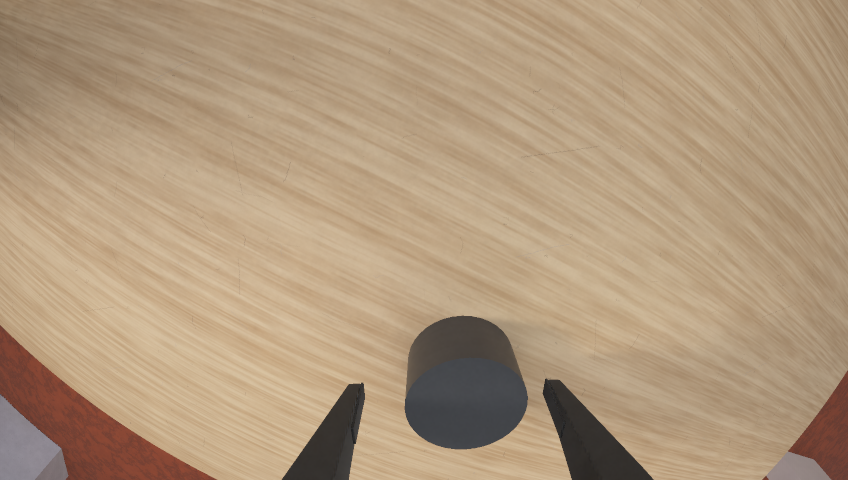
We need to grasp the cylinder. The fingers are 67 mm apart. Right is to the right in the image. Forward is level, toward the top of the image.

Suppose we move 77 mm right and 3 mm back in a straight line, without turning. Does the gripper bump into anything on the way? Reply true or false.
true
